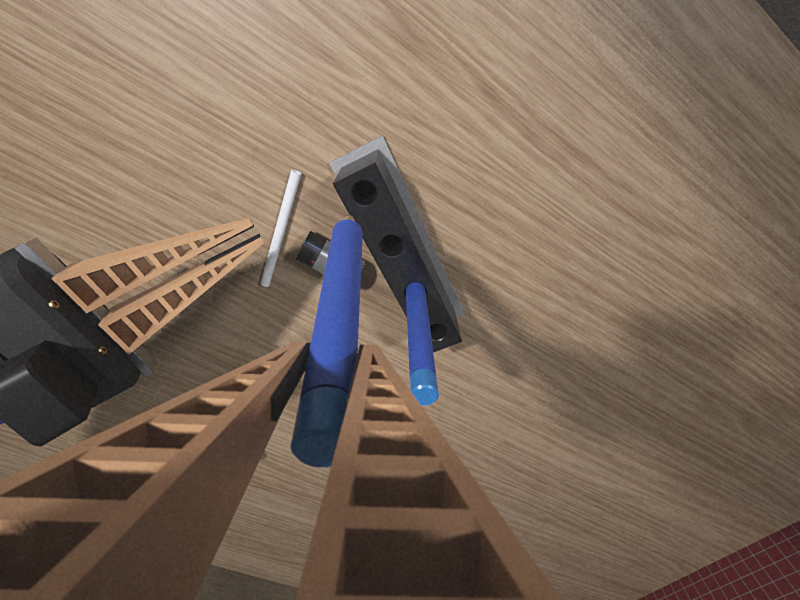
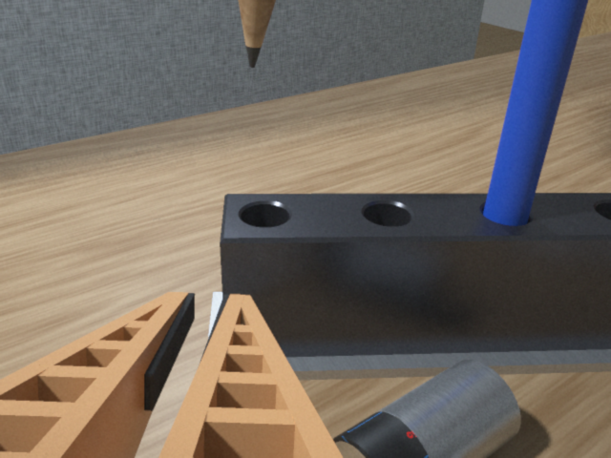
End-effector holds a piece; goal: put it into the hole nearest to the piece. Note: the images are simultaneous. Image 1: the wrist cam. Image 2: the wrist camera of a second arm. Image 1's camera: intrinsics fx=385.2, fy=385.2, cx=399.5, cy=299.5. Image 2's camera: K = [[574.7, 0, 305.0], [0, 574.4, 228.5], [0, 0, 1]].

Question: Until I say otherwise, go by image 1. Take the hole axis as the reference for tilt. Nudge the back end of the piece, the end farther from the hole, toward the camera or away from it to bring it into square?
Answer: Toward the camera

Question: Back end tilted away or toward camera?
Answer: away

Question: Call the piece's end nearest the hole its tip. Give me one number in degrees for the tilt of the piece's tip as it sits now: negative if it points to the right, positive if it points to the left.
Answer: +4°

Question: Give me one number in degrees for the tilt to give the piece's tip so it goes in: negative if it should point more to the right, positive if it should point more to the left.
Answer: -4°

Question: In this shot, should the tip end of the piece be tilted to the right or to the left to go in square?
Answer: It should be tilted to the right.

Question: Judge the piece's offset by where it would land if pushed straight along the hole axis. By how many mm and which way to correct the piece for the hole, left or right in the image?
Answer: 4.5 mm right

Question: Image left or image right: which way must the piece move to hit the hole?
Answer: Image right

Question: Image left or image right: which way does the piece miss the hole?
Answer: Image left
